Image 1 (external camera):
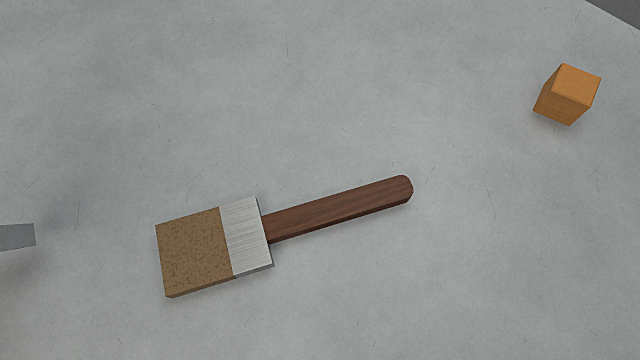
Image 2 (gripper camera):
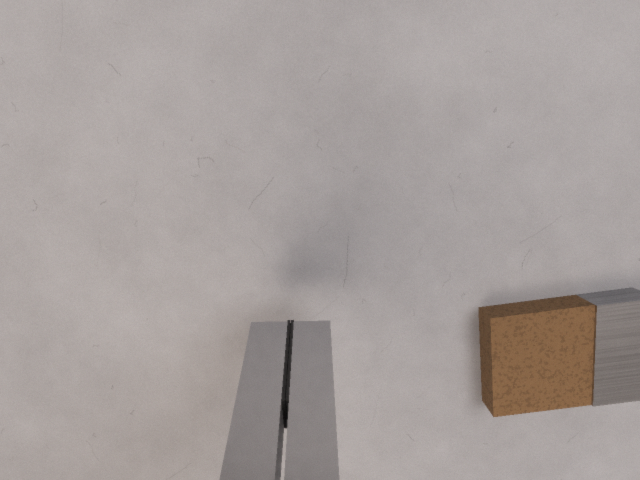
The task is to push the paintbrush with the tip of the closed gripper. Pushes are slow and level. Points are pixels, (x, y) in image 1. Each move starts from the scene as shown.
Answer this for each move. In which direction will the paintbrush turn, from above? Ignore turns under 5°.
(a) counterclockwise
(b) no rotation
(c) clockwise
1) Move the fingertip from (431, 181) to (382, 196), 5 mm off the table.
b
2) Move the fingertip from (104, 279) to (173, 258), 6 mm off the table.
b
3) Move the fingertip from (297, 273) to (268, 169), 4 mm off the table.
a
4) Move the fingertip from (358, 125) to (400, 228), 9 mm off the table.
c
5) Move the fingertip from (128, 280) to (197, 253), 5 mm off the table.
b
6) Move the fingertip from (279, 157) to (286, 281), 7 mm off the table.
c
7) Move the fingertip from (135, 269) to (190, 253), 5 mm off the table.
b
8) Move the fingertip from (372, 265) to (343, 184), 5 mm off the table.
a
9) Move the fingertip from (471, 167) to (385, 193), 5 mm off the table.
b
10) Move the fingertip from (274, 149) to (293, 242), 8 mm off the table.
c
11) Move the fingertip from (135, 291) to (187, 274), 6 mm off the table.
b
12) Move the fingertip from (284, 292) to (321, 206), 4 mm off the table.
a
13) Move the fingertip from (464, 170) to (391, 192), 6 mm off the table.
b
